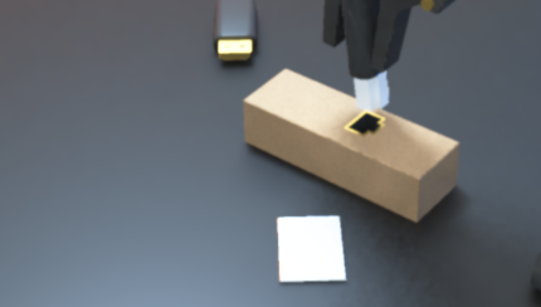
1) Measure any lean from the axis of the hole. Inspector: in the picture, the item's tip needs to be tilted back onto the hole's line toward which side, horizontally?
Left
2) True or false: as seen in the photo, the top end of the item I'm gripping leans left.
True
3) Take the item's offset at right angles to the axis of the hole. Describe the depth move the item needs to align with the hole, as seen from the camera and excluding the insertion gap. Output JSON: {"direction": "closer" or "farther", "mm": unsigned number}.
{"direction": "closer", "mm": 4.4}
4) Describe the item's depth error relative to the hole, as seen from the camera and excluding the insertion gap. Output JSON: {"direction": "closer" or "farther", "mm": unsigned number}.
{"direction": "farther", "mm": 4.4}
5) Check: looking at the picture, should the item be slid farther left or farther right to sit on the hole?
Farther left
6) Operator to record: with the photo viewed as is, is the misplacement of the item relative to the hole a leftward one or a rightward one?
Rightward
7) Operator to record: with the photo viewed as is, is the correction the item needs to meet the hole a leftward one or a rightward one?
Leftward
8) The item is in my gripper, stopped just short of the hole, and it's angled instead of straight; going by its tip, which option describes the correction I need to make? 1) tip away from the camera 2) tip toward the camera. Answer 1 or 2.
1
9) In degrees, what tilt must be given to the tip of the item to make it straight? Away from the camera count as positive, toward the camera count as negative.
+4°
